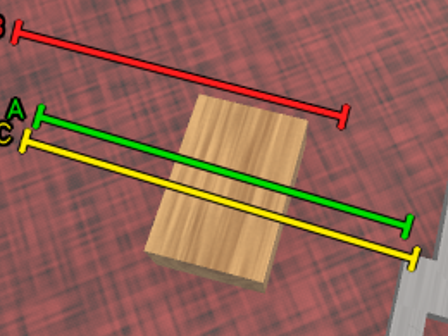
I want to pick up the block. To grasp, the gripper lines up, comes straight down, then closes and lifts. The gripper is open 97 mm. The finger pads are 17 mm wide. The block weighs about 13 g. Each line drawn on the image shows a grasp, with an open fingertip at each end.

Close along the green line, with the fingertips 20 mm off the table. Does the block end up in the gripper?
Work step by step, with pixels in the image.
Open fingertips: (38, 116) and (407, 226)
Way in: clear.
Between the pads: nothing. They close 4 mm short of it.
Answer: No
